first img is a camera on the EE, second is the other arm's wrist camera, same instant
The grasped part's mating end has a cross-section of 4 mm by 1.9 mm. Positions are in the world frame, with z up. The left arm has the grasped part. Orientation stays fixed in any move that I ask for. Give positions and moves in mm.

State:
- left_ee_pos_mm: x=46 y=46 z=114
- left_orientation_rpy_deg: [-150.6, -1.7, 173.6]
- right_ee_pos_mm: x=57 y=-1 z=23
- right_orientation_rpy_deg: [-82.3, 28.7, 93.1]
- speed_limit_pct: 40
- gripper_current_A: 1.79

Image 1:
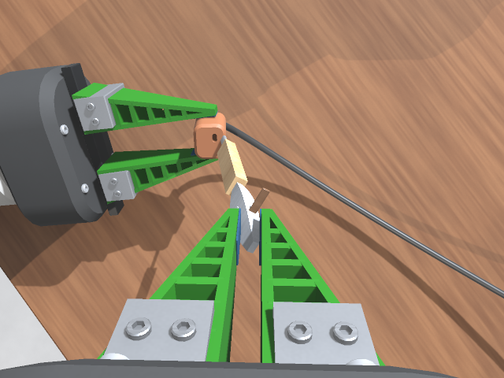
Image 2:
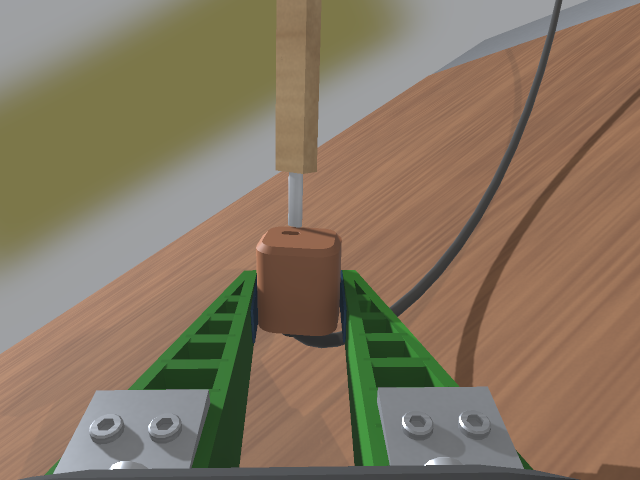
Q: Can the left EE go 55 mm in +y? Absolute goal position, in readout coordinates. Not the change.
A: x=46 y=101 z=114
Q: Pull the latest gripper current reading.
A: 1.79 A
